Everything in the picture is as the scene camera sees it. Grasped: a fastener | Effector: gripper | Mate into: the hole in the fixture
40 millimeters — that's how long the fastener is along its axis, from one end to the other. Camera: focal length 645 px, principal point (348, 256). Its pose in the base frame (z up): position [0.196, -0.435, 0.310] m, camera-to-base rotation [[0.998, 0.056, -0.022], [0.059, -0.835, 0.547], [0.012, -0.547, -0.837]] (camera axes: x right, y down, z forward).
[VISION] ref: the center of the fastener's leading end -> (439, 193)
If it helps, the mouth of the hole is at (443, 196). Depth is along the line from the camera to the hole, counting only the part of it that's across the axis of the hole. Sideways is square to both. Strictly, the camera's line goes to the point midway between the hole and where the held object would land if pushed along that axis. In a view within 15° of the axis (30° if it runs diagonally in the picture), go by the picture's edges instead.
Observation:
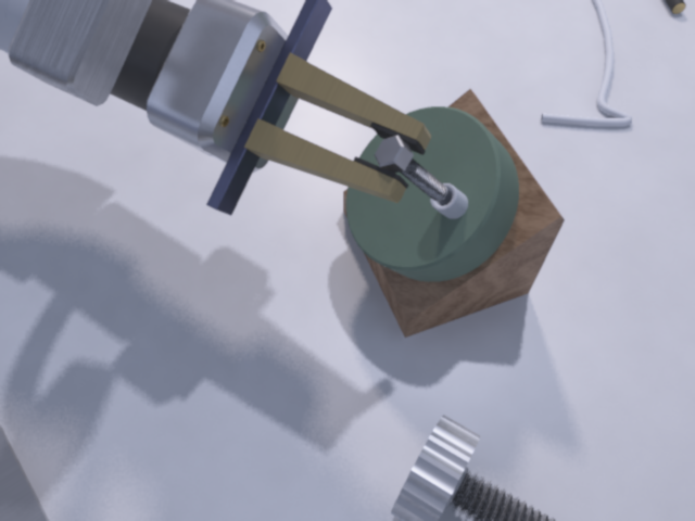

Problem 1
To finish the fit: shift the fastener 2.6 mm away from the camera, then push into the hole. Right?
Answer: Not yet. Tilt the fastener's tail end 2° down in the image and 8° towards the camera, pivoting on its tip. Then make that move, and guide it straight in.
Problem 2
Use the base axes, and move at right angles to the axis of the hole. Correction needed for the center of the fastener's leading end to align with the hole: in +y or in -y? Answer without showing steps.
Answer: +y
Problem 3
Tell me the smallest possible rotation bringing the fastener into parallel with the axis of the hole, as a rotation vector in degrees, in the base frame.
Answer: [5, 3, 5]
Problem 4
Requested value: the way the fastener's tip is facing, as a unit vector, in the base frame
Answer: [0.61, 0.13, -0.78]
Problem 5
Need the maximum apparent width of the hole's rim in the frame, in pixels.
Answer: 19
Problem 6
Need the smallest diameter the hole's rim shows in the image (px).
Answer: 15
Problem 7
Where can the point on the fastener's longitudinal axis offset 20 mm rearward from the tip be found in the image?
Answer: (415, 173)
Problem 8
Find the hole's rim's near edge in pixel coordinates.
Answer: (449, 201)
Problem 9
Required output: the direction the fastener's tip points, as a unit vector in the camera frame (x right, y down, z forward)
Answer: [0.61, 0.35, 0.71]
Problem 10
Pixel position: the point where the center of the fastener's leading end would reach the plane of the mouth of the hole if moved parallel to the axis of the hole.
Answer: (447, 199)
